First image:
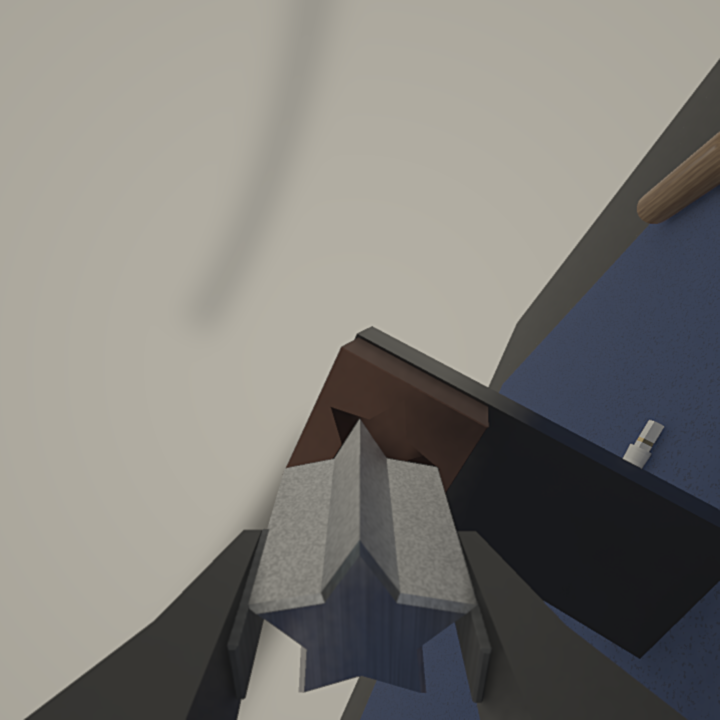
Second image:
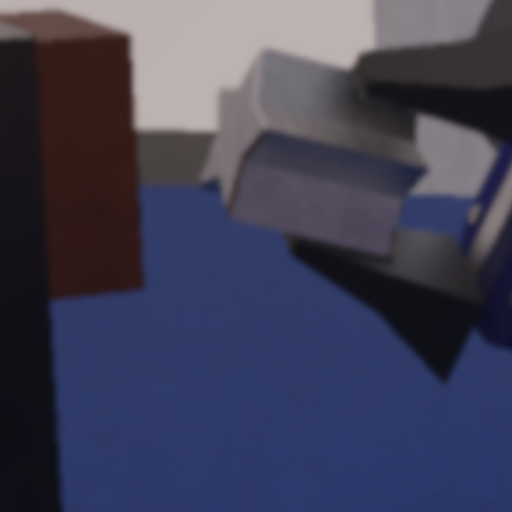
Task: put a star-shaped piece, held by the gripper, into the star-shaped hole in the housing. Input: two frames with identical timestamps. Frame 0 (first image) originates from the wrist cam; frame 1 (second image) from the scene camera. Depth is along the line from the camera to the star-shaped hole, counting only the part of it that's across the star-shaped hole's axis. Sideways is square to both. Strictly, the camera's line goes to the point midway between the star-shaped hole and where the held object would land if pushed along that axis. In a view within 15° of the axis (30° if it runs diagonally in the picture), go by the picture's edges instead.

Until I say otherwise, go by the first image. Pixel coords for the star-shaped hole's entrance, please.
[375, 453]
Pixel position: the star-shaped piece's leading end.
[360, 485]
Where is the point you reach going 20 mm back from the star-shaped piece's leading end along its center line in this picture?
[361, 537]
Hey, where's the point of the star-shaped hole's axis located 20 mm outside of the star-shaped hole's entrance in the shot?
[360, 478]
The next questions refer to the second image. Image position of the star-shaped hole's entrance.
[101, 143]
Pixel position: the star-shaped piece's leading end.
[232, 132]
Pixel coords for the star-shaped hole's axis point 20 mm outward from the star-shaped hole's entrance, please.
[181, 136]
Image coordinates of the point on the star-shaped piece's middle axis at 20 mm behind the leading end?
[305, 151]
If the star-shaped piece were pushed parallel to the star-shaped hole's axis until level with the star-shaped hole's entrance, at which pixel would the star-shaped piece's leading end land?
[92, 145]
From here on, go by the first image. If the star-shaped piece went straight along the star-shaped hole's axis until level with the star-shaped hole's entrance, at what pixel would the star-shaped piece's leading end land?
[387, 439]
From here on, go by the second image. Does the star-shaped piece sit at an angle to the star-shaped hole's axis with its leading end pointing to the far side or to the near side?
near side
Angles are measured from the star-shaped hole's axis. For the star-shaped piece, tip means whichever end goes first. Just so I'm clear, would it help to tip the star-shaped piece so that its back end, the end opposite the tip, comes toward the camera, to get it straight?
Yes
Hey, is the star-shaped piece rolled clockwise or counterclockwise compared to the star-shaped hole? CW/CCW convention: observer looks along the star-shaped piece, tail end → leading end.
counterclockwise
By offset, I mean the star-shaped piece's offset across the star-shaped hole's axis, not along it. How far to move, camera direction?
7.8 mm toward the camera.
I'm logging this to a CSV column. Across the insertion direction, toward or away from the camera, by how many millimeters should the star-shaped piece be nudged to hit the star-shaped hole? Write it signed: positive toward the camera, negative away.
7.8
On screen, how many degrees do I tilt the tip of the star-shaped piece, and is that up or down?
18.2°, down
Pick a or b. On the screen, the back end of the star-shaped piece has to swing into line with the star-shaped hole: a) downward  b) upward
b
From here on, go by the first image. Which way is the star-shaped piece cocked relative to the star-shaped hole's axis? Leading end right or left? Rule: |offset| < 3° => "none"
left
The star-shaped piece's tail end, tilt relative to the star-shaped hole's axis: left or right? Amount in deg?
right, 18.3°
